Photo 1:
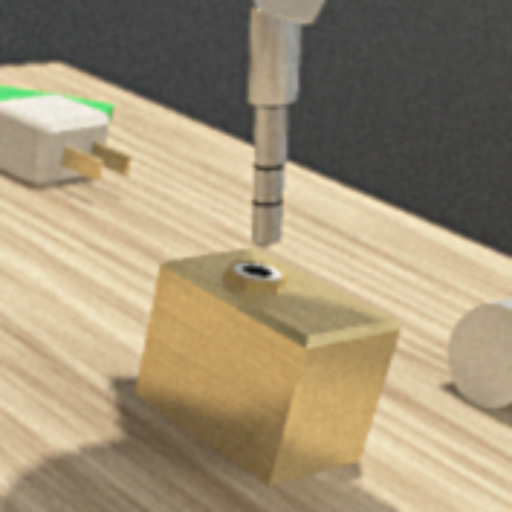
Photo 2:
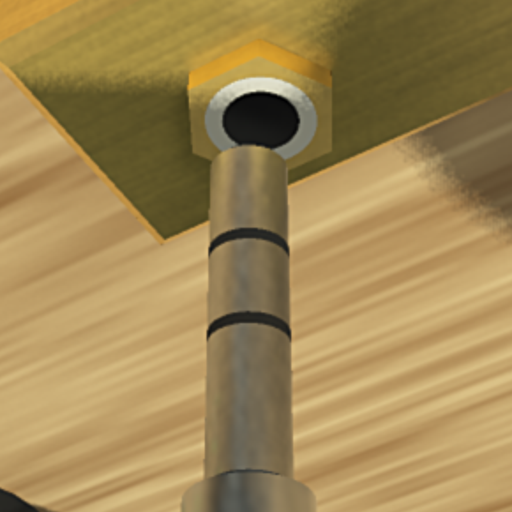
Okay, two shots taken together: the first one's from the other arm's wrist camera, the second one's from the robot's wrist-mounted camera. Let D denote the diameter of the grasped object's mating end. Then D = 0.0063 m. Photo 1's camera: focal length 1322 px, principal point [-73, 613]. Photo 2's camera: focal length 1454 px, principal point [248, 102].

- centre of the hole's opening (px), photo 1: [257, 271]
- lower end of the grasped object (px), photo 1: [266, 243]
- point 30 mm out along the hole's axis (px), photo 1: [291, 128]
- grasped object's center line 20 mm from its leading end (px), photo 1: [270, 149]
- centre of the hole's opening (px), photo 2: [260, 121]
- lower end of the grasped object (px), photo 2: [248, 160]
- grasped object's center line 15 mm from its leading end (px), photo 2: [248, 316]
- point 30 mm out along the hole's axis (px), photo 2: [256, 394]
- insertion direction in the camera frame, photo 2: [0.02, -0.63, 0.78]
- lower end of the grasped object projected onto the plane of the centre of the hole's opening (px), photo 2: [250, 114]
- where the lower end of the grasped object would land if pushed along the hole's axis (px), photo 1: [259, 269]
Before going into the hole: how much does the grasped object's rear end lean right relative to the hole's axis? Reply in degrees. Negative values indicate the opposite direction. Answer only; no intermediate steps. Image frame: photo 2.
1
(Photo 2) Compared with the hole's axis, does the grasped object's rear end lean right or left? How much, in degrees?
1° right
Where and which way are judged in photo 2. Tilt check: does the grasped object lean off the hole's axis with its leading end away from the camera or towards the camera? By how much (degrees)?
11° towards
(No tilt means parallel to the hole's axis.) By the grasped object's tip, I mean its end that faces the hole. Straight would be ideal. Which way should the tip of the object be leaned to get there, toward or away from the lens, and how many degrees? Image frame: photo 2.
Away from the lens, 11°
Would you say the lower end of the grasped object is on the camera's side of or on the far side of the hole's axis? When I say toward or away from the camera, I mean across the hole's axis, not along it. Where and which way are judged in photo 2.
camera's side
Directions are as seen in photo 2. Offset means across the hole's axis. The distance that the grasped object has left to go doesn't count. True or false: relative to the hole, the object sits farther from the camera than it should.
False
